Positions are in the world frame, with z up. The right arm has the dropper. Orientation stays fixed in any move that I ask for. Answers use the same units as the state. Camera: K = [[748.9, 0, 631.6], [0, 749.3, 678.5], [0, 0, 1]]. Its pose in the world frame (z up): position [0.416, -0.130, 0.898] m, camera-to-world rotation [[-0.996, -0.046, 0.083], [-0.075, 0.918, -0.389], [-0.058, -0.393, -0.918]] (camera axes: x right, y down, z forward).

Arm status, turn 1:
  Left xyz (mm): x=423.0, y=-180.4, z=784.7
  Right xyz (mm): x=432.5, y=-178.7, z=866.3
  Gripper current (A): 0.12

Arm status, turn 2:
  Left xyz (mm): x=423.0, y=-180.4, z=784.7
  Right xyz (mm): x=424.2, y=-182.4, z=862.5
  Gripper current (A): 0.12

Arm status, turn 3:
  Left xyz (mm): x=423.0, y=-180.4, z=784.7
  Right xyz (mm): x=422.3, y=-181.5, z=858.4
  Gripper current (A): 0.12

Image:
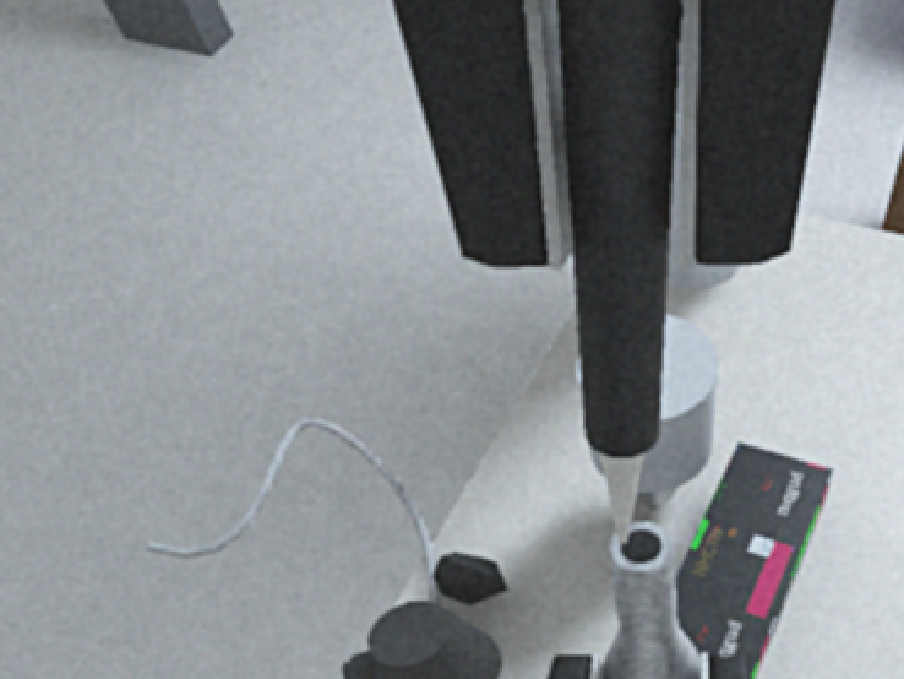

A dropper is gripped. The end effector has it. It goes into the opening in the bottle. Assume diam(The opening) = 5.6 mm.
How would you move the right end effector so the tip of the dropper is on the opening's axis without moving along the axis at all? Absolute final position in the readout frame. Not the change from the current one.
x=420.7, y=-184.9, z=858.1

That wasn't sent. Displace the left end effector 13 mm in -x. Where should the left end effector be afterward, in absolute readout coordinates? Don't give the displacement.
x=410.0, y=-180.4, z=784.7
